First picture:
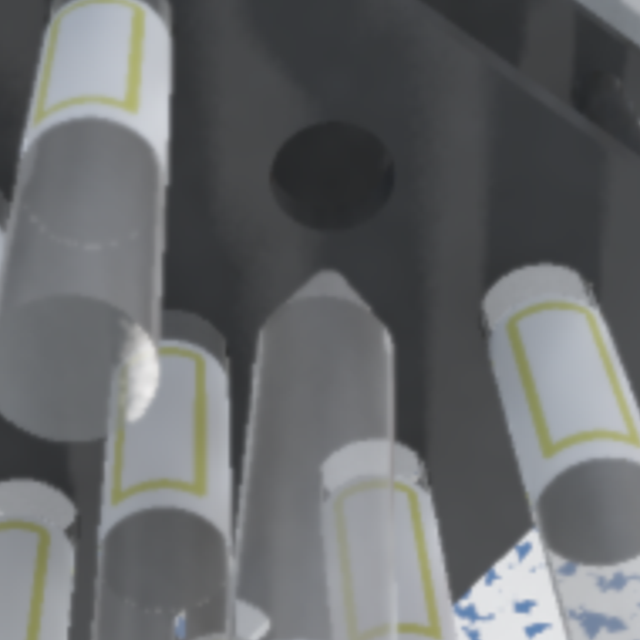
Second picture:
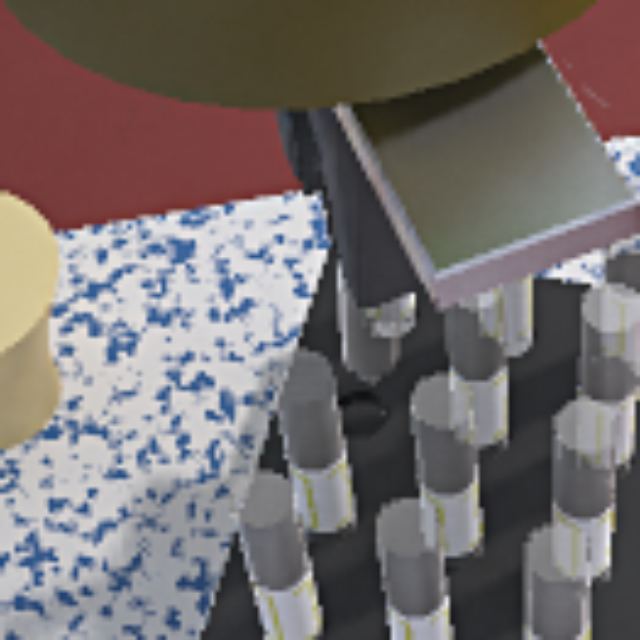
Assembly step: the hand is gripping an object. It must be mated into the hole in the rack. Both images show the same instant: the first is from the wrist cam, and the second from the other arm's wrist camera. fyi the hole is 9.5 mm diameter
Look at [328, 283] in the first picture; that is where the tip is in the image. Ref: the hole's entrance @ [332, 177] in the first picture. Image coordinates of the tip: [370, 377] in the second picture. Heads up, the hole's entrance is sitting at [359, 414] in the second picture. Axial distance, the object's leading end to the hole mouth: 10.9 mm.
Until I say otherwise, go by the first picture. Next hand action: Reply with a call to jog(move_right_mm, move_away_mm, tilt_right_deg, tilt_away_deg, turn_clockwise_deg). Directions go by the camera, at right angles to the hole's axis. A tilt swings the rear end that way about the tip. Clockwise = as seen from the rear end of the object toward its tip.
jog(1.3, -2.3, 6, 0, 0)
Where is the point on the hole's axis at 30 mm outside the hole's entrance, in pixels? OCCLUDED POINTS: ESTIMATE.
[368, 424]
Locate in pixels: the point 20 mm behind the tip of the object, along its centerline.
[318, 472]
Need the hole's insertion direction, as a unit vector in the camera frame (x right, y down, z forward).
[0.02, -0.39, 0.92]
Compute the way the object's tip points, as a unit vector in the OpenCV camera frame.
[0.11, -0.41, 0.91]
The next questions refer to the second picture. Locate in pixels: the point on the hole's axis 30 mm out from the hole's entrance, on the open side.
[345, 309]
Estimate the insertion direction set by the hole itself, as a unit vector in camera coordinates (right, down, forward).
[0.00, 0.62, 0.79]
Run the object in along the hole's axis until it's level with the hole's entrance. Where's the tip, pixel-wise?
[375, 413]
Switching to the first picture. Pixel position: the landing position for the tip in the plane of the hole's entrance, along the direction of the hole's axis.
[318, 205]
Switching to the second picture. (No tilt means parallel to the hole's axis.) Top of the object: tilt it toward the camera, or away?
Away
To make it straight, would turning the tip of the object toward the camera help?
Yes
